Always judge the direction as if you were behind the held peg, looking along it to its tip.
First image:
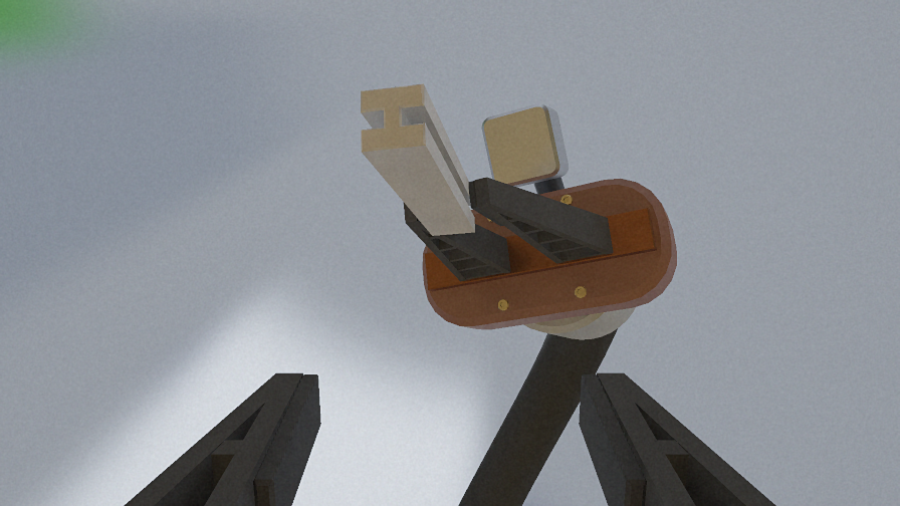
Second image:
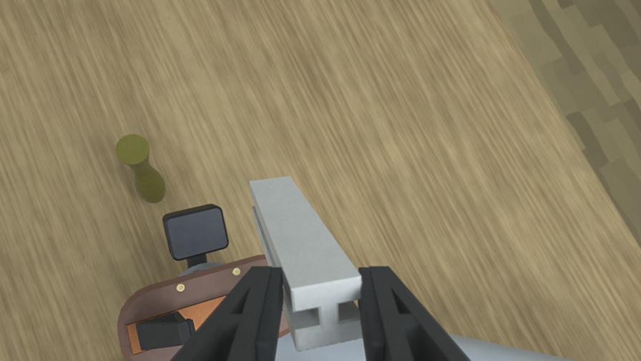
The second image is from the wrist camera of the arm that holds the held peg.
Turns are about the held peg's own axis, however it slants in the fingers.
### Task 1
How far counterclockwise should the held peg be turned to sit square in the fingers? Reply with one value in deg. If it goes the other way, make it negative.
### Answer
-4
